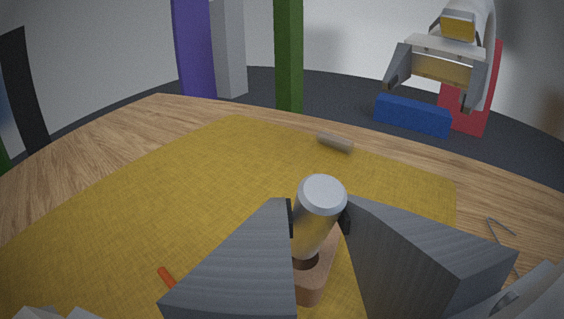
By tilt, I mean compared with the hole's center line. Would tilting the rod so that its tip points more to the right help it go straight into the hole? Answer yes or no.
yes

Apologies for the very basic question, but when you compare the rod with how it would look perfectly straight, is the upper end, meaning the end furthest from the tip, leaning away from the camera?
No

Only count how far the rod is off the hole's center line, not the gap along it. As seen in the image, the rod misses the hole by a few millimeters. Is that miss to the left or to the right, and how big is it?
To the left, 1 mm

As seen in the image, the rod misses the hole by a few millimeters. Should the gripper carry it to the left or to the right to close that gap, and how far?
To the right, 1 mm
